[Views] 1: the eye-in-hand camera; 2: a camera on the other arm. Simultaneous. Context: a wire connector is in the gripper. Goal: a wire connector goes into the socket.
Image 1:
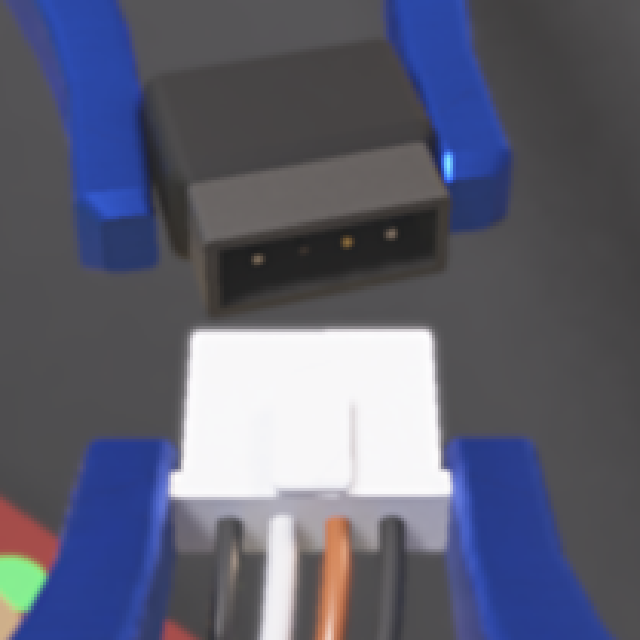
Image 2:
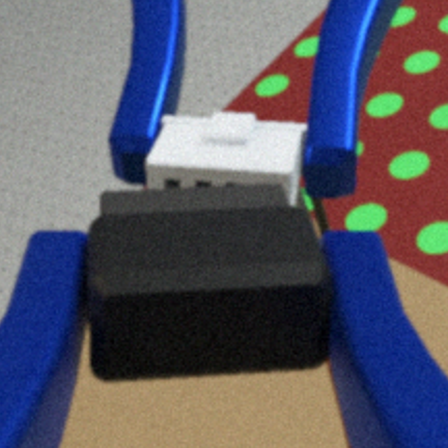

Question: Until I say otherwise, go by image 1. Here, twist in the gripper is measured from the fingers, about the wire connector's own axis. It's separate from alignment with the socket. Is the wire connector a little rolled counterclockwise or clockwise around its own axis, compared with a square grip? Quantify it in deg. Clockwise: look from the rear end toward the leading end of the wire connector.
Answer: 0 deg

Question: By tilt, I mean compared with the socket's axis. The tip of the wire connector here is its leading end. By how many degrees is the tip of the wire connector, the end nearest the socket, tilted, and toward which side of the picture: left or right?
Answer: 15° to the right

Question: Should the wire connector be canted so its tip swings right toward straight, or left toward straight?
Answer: Left
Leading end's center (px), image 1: (311, 356)
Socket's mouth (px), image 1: (329, 257)
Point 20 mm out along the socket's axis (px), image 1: (394, 427)
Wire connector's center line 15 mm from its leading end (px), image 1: (311, 505)
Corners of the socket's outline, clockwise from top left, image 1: (218, 249), (438, 207), (435, 265), (220, 308)
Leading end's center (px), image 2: (218, 190)
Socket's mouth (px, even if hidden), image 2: (192, 223)
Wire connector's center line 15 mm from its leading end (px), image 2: (233, 147)
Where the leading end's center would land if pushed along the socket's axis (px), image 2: (227, 226)
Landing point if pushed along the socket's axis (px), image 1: (282, 272)
